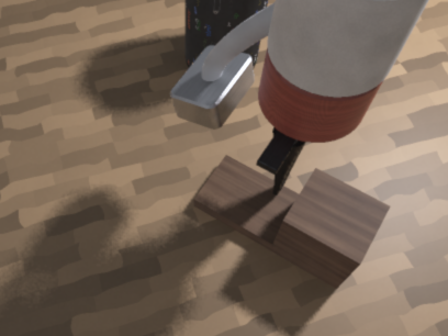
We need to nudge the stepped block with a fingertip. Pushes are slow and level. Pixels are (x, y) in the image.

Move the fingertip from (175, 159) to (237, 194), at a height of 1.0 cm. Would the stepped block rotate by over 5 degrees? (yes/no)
no
